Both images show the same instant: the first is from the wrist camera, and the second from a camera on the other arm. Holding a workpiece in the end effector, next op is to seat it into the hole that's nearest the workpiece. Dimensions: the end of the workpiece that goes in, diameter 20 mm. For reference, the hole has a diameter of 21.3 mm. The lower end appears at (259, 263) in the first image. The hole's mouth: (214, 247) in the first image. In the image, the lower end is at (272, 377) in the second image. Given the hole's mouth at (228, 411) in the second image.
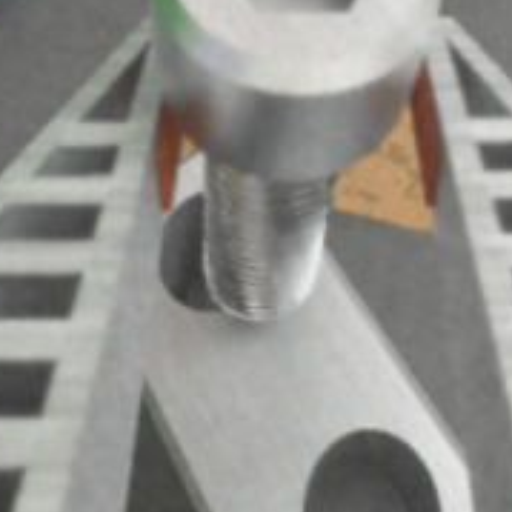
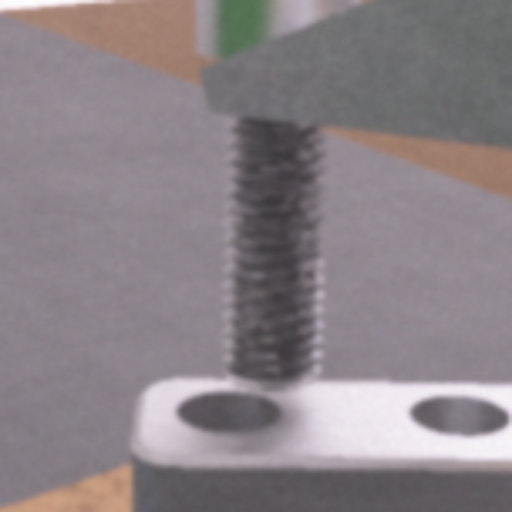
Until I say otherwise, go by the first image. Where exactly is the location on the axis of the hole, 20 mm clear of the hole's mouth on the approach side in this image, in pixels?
(205, 208)

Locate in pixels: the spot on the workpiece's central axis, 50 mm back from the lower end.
(277, 119)

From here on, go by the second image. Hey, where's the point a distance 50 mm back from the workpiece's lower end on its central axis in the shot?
(276, 133)

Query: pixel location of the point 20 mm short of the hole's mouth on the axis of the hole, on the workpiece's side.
(231, 319)

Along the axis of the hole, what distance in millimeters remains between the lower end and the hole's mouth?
6 mm

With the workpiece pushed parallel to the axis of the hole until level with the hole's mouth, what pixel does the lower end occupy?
(271, 402)

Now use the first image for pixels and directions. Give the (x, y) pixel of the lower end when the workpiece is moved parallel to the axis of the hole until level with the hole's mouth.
(261, 272)

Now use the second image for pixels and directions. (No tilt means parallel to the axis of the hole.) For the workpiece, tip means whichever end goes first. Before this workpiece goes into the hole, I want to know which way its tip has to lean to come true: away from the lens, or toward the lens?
Away from the lens

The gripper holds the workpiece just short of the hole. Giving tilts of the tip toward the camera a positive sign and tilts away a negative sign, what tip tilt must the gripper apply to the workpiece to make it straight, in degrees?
-6°

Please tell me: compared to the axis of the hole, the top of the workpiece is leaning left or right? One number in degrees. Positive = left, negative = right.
1

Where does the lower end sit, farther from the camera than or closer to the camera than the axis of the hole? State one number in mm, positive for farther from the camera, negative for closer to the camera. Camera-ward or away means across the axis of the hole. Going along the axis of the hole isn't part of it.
5
